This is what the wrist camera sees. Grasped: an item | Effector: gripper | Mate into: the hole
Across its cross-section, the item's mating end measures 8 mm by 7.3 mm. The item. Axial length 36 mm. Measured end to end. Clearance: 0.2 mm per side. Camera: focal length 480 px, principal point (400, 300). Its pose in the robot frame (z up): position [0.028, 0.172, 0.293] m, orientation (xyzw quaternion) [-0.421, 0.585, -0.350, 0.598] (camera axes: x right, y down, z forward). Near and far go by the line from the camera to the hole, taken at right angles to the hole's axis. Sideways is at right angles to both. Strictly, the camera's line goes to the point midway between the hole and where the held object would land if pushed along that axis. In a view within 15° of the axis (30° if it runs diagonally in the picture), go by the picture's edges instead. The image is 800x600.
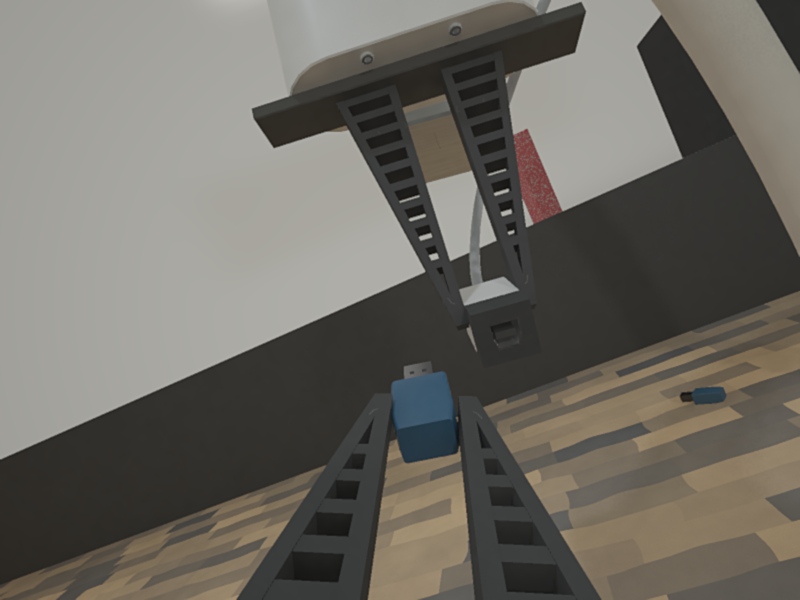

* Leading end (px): (419, 374)
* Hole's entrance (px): (506, 334)
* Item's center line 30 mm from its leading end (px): (426, 428)
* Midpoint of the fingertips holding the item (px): (425, 408)
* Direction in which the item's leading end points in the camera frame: [-0.01, -0.27, 0.96]
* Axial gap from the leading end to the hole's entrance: 8.5 mm
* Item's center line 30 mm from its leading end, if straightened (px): (424, 423)
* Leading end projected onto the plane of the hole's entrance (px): (418, 364)
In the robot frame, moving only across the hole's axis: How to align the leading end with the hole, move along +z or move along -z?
-z
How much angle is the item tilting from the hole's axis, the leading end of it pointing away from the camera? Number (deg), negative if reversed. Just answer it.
-2
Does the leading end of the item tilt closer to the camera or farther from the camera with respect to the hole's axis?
Closer
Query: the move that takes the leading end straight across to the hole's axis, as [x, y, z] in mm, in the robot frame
[0.4, -28.5, -2.1]
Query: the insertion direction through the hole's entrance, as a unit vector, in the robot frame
[0.99, 0.00, 0.17]
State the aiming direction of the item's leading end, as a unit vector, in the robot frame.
[0.98, -0.01, 0.21]
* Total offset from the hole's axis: 28.6 mm
